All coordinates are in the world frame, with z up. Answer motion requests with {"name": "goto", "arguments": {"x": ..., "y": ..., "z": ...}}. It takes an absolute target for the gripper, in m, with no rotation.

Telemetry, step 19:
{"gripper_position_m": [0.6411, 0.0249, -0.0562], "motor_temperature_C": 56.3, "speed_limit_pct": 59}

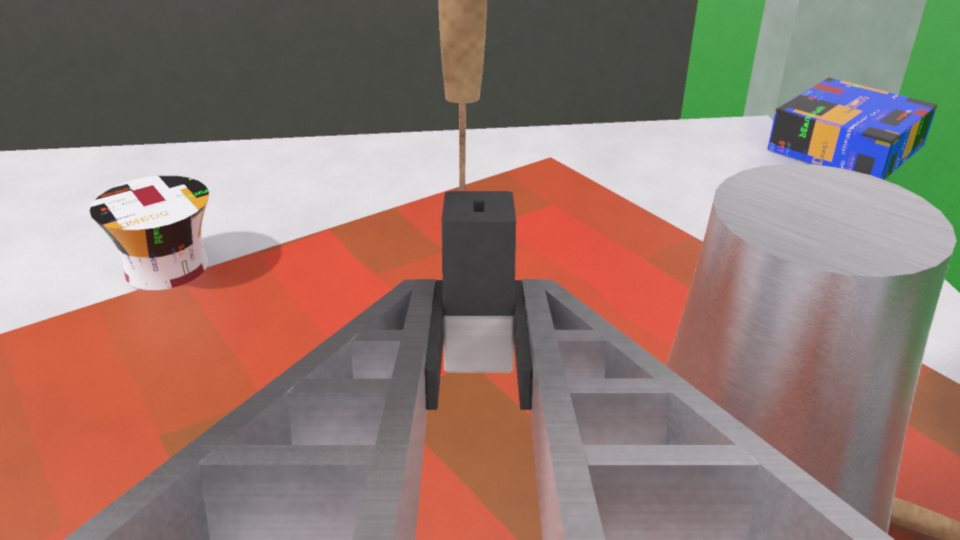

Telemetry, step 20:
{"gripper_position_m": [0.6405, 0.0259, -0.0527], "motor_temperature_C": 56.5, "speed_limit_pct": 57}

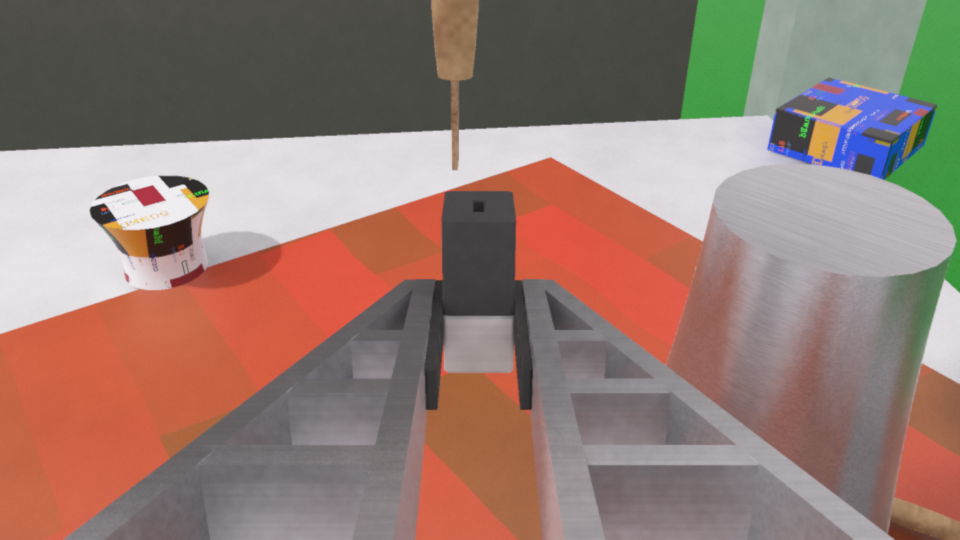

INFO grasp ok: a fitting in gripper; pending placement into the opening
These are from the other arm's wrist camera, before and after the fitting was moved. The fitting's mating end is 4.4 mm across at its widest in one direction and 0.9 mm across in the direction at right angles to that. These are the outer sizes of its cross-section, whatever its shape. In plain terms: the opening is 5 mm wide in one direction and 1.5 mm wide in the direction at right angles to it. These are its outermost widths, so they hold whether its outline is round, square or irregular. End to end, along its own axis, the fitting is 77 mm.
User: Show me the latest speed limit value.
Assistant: 57%
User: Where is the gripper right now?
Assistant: [0.6405, 0.0259, -0.0527]
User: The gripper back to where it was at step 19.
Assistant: {"name": "goto", "arguments": {"x": 0.6411, "y": 0.0249, "z": -0.0562}}
